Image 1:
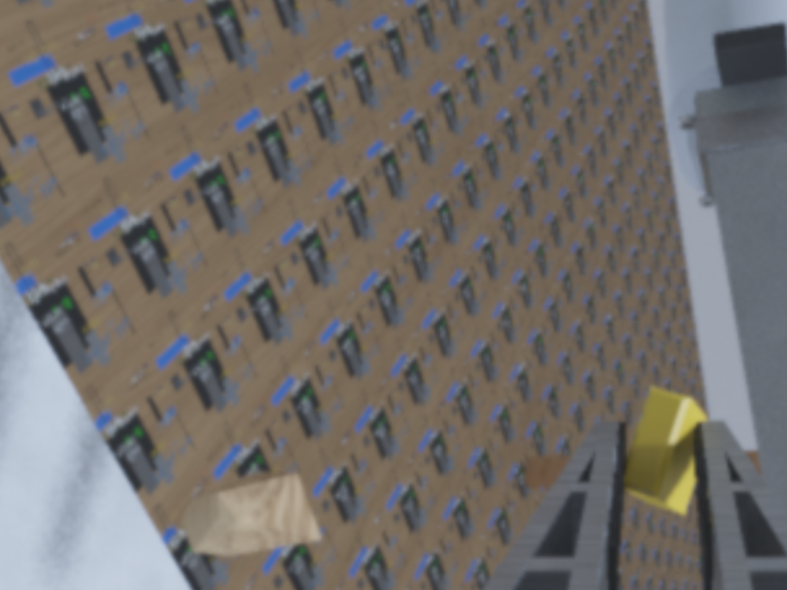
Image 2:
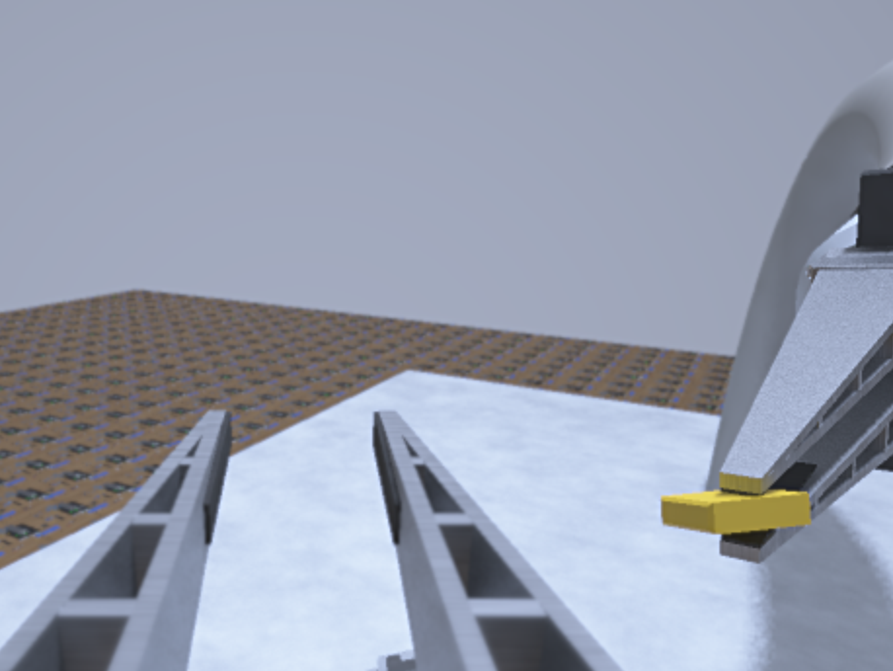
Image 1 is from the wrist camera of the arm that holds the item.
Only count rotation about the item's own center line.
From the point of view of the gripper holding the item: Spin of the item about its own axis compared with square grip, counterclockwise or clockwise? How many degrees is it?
clockwise, 18.6 degrees
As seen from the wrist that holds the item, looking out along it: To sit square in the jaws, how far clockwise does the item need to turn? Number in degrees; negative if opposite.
-18.6
